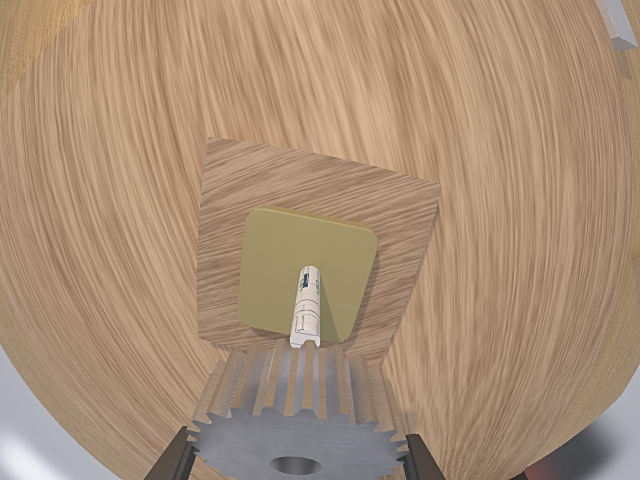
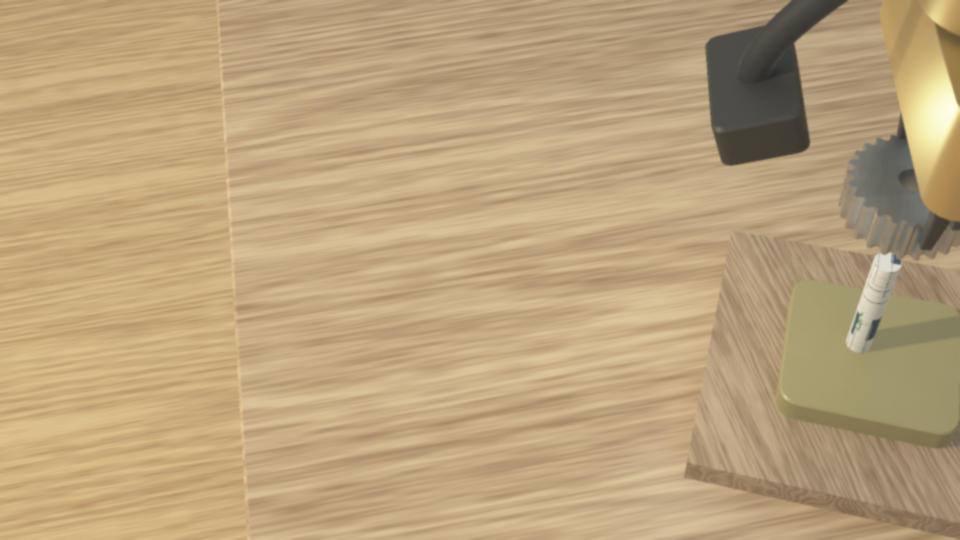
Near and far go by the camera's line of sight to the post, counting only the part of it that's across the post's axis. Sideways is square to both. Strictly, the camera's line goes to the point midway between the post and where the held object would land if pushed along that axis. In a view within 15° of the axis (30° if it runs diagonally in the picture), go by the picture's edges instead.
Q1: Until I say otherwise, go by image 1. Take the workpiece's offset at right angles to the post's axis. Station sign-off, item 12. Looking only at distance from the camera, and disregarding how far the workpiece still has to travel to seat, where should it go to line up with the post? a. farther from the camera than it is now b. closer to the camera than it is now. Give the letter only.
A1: a
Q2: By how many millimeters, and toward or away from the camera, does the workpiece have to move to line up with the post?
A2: 1 mm away from the camera.
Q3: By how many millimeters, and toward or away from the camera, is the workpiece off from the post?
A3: 1 mm toward the camera.
